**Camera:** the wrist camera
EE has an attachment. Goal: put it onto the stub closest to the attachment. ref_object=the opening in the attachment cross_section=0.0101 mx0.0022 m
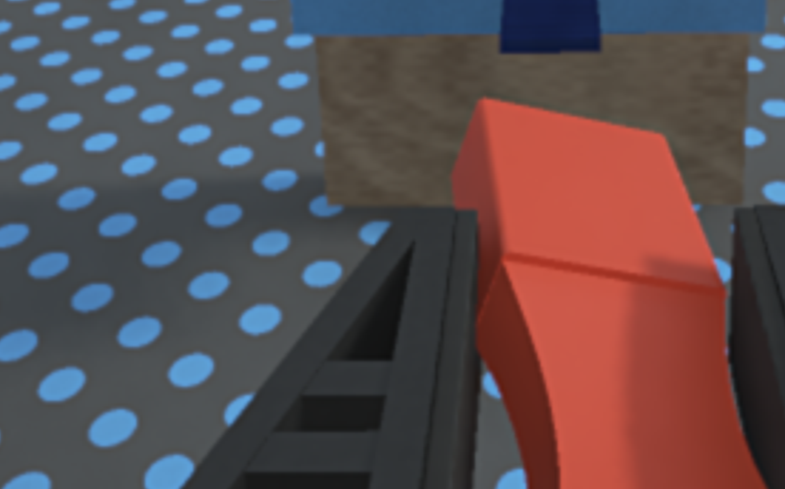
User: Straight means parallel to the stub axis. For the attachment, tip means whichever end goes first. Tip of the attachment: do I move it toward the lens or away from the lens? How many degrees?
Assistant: Away from the lens, 4°
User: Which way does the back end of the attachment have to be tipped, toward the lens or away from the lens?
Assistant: Toward the lens
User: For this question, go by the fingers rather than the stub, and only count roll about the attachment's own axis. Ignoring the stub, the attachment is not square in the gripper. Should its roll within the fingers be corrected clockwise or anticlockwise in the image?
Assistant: Anticlockwise
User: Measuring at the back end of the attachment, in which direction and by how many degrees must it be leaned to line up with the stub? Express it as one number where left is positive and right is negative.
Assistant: +9°
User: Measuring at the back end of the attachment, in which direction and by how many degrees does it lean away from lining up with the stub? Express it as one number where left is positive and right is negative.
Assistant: -9°
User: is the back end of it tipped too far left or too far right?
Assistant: right
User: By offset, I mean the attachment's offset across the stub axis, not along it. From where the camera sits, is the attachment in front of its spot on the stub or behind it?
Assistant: behind
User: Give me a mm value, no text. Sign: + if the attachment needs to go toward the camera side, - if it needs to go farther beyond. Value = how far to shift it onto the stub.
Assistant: 2
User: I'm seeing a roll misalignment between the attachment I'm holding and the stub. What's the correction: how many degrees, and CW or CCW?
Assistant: 19° CCW
